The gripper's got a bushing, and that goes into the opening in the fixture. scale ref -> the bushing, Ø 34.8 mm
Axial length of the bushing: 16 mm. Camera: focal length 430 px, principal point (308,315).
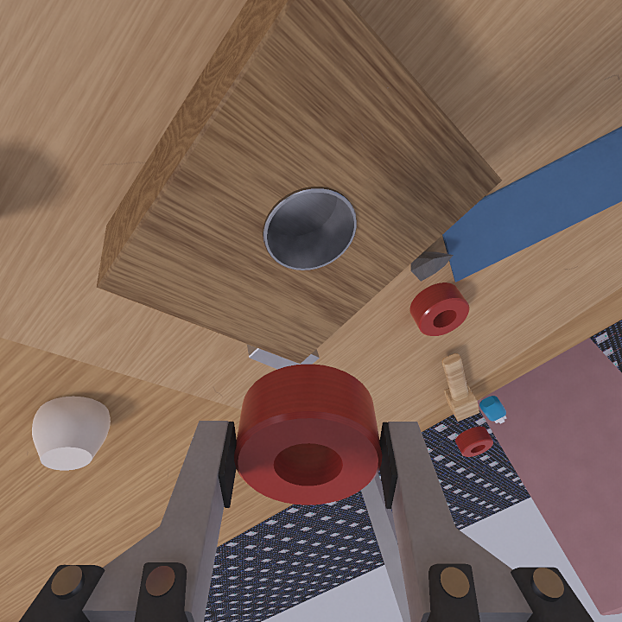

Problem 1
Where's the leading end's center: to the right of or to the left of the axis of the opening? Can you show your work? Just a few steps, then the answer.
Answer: Leading end at (308,413), opening at (311,233)
Gap along the axis ≈ 78.2 mm
Pushed straight in, it lands at (261,241)
Its miss has a component of 49.5 px to the left
Scale that way ≈ 2.56 px/mm
Offset = 49.5 / 2.56 = 19.3 mm
Answer: left

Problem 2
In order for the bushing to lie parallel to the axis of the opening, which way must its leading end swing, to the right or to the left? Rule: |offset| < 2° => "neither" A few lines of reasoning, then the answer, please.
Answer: Leading end at (308,413)
10 mm back along its center line: (308,444)
If it were straight, that would be at (317,447)
The difference has a component of 7.0 px to the left
At about 4.05 px/mm, that's 7.0 / 4.05 = 1.7 mm
Its rear end leans asin(1.7 / 10) = 10° that way, so its leading end points to the right
Answer: left

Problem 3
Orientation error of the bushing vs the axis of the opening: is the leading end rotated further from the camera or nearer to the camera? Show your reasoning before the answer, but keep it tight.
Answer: Leading end at (308,413)
10 mm back along its center line: (308,444)
If it were straight, that would be at (317,447)
The difference has a component of 4.4 px nearer to the camera
At about 1.92 px/mm, that's 4.4 / 1.92 = 2.3 mm
Its rear end leans asin(2.3 / 10) = 13° that way, so its leading end points further from the camera
Answer: further
